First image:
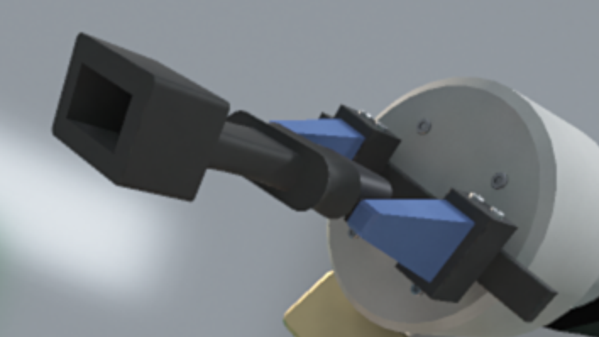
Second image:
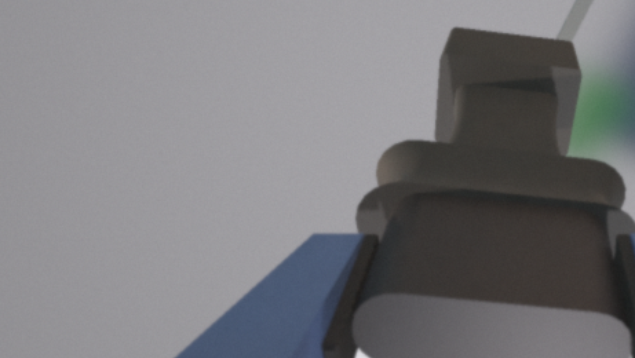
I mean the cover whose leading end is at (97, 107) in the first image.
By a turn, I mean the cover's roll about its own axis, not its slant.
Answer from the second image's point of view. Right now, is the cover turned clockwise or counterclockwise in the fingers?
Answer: Clockwise

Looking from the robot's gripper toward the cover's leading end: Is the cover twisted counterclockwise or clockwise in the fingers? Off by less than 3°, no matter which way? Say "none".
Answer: Clockwise
